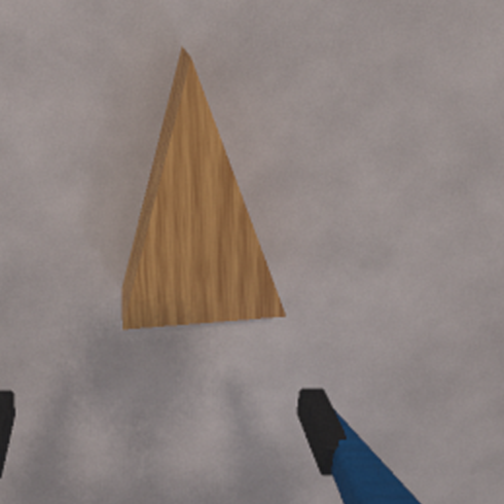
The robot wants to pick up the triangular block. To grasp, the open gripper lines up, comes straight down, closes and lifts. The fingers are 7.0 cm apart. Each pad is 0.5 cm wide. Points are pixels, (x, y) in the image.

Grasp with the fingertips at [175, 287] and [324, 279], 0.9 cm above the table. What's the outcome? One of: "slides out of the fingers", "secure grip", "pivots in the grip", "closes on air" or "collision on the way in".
collision on the way in
